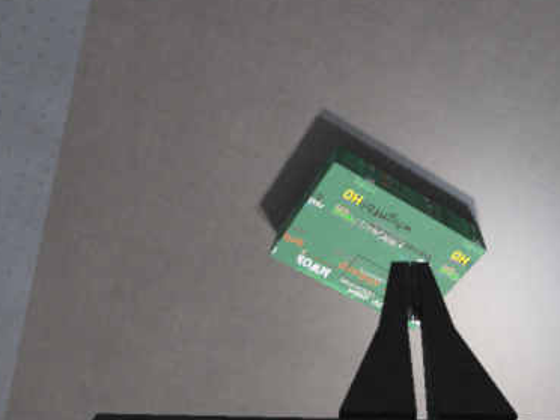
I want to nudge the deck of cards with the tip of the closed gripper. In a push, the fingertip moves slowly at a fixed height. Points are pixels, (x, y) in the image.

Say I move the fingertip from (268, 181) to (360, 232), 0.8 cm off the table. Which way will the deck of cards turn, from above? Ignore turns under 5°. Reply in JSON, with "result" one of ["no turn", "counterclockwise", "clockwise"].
{"result": "no turn"}
